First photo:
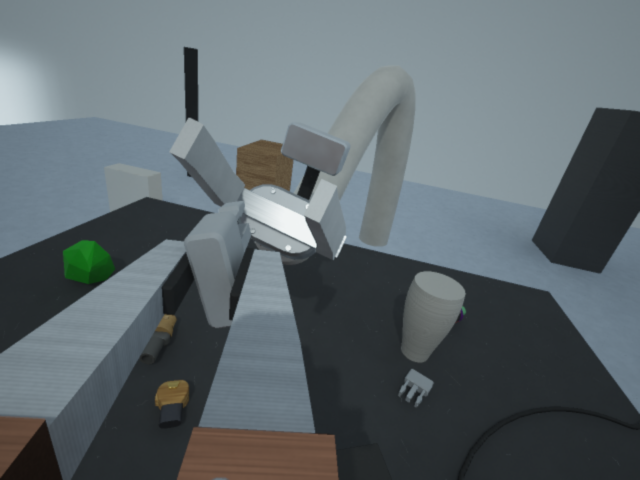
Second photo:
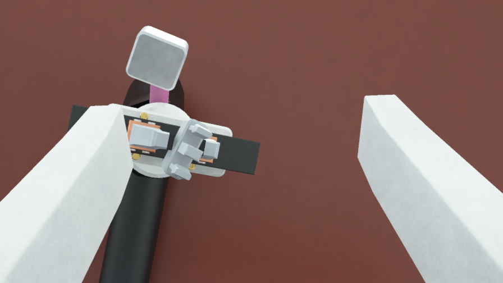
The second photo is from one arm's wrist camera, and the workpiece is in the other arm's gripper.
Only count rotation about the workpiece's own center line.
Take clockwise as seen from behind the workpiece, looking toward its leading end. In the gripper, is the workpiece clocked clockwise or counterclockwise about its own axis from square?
counterclockwise
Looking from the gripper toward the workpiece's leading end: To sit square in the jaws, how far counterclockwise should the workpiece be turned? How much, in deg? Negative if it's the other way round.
-16
